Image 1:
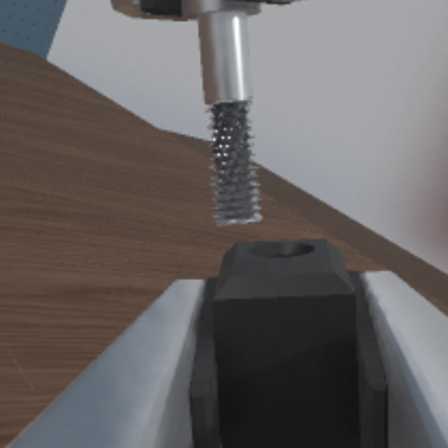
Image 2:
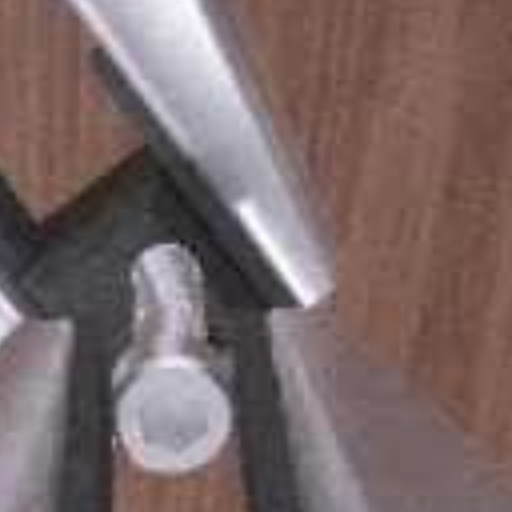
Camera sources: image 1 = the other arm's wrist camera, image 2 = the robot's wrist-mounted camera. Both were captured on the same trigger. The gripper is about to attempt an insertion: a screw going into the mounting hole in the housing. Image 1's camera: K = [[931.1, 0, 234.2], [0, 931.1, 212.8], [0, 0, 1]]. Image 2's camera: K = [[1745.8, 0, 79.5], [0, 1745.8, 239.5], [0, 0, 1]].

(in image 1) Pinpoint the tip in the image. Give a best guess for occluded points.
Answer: (238, 222)
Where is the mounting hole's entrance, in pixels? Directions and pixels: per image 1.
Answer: (281, 249)
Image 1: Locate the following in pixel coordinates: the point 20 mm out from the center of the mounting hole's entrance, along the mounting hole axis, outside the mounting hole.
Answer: (274, 95)
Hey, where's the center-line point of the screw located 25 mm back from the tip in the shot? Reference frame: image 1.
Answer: (221, 10)
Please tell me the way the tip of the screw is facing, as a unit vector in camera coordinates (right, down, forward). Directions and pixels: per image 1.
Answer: [0.08, 0.99, 0.09]
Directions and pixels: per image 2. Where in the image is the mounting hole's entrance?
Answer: (189, 364)
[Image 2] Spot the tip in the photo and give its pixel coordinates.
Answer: (166, 274)
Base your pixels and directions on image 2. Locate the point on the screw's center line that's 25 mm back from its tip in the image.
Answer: (172, 393)
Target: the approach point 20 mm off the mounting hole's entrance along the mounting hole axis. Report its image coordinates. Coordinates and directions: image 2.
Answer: (179, 452)
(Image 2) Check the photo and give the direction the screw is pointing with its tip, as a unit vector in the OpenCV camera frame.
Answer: [0.03, -0.33, 0.94]
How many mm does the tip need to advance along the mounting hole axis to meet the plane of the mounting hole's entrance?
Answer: 5.6 mm
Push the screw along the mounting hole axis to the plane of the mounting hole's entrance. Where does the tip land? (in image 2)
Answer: (170, 255)
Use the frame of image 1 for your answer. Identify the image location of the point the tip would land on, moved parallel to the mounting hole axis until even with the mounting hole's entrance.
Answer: (240, 267)
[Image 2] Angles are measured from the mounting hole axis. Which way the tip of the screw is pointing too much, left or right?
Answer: It points too much to the left.
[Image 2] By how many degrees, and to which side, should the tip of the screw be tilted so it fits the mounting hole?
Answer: 4° to the right
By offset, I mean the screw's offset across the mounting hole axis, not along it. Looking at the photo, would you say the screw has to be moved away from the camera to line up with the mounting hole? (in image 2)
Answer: Yes
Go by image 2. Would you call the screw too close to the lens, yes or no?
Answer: Yes
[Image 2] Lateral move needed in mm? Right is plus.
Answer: 3.1 mm
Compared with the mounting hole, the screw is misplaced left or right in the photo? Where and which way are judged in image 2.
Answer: Left
